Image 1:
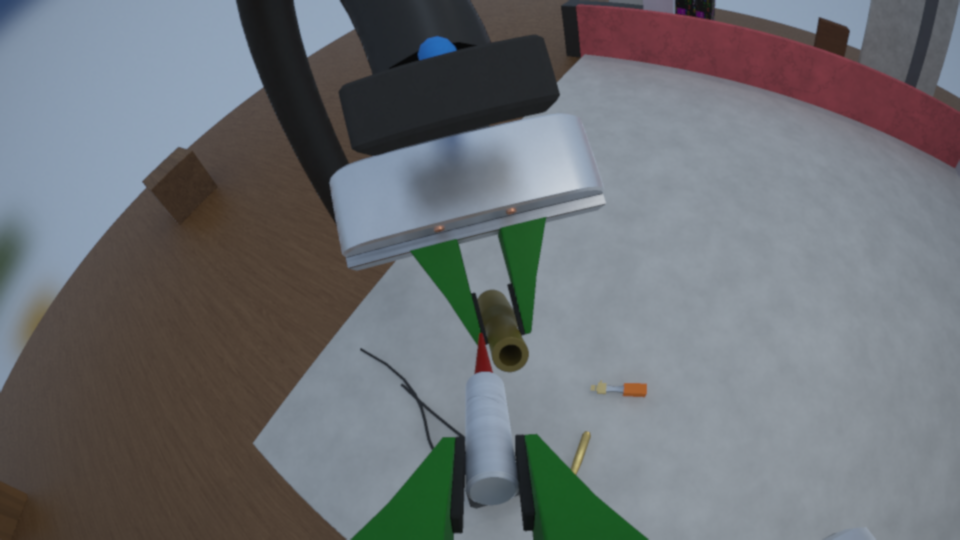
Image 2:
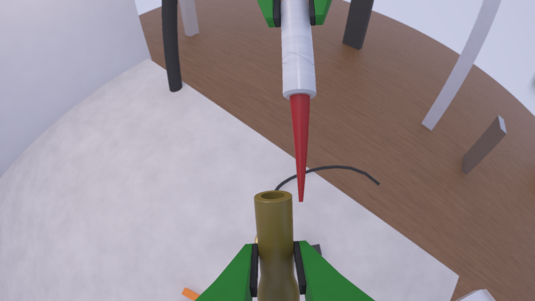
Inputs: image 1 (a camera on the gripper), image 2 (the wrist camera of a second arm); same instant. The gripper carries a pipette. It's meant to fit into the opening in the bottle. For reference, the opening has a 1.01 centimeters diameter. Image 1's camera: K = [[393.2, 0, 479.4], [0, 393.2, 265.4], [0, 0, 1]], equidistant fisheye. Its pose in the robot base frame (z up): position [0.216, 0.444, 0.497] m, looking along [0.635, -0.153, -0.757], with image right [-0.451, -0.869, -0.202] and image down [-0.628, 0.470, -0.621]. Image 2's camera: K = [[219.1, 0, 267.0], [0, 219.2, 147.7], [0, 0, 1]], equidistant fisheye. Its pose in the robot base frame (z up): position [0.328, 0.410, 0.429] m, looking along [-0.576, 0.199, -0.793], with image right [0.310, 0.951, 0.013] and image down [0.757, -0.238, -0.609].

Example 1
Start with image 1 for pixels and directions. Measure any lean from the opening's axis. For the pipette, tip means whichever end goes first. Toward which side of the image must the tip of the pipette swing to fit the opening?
Left
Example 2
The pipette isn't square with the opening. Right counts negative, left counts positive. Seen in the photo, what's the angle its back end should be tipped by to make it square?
-4°
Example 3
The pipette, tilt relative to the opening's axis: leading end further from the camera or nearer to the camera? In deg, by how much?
Nearer, 9°
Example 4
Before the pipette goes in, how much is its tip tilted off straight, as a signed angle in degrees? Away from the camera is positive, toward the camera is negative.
-9°
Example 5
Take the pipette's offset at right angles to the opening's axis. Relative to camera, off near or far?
Near
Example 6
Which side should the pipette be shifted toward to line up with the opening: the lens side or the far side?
the far side
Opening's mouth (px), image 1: [510, 355]
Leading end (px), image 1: [480, 334]
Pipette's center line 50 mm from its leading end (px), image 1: [486, 405]
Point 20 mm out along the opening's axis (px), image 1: [517, 372]
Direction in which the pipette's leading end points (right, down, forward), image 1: [-0.03, -0.28, 0.96]
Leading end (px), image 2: [300, 201]
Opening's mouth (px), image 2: [272, 195]
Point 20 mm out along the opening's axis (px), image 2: [270, 148]
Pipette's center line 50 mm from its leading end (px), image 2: [298, 70]
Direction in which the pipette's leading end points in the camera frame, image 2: [0.00, 1.00, -0.08]
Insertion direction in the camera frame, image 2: [0.06, 0.99, 0.08]
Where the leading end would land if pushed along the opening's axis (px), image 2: [301, 203]
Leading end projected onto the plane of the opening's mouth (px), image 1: [480, 334]
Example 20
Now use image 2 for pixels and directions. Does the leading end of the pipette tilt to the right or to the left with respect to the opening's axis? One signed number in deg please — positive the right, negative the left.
-3
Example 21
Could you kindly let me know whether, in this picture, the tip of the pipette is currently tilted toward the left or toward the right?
The tip is tilted toward the left.
